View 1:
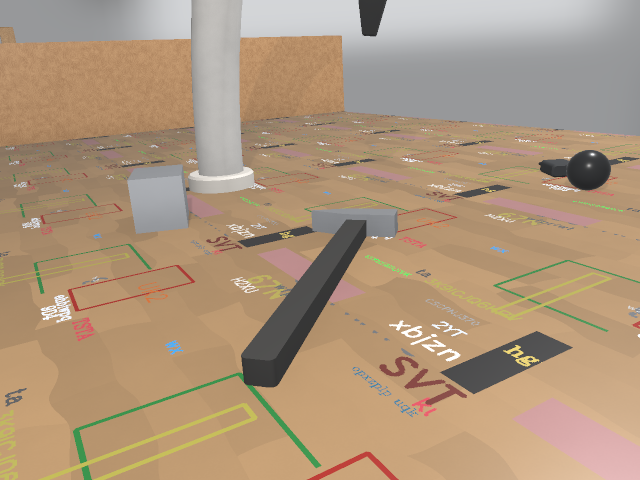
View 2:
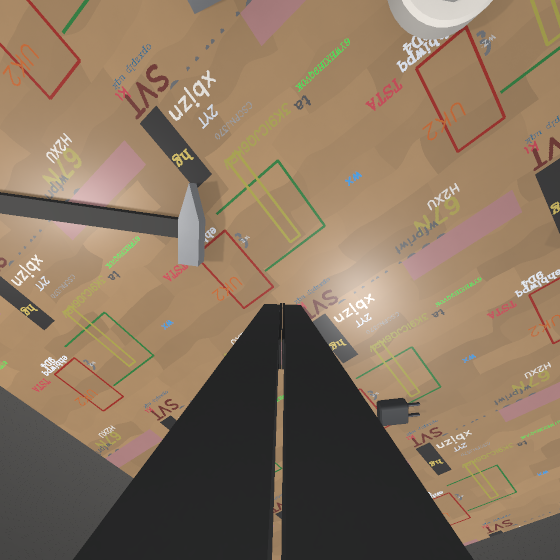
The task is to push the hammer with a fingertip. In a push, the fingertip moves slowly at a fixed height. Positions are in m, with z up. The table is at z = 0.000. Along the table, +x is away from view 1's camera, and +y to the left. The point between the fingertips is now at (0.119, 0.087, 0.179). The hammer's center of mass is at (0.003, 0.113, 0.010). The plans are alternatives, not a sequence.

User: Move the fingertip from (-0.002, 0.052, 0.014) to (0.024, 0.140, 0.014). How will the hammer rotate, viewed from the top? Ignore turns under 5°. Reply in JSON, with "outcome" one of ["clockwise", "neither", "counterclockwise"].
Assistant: {"outcome": "counterclockwise"}

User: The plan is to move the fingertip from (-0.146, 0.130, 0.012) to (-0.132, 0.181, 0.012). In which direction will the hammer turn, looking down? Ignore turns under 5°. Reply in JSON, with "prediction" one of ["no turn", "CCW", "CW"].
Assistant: {"prediction": "CW"}

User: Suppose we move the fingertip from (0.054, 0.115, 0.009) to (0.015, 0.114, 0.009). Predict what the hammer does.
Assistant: It slides along with almost no turn.

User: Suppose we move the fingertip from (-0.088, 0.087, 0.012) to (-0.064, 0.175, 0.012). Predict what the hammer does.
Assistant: It slides, and turns clockwise by about 30° (seen from above).

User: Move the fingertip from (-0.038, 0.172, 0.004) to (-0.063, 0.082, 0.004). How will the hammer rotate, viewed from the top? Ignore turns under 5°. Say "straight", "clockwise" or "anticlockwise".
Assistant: anticlockwise

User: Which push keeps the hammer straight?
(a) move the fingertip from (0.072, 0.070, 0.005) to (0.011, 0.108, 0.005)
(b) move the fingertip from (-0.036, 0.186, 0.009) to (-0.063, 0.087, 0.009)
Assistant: (a)

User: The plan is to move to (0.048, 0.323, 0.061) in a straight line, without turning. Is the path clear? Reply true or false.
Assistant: true

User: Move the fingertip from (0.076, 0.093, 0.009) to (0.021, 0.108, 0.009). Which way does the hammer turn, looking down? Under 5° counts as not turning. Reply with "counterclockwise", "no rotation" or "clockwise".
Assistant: no rotation

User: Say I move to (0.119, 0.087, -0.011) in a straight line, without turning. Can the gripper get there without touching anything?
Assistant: No.

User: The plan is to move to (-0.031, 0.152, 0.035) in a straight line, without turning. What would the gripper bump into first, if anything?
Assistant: Nothing
